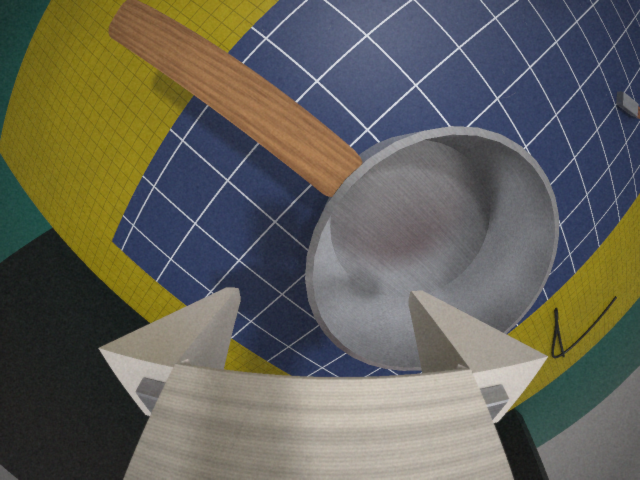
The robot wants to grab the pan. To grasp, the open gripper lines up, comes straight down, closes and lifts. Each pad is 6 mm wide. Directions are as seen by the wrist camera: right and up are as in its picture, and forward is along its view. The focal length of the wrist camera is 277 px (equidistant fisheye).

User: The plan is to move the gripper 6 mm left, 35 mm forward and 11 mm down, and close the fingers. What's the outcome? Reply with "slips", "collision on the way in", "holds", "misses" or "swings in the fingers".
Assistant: swings in the fingers
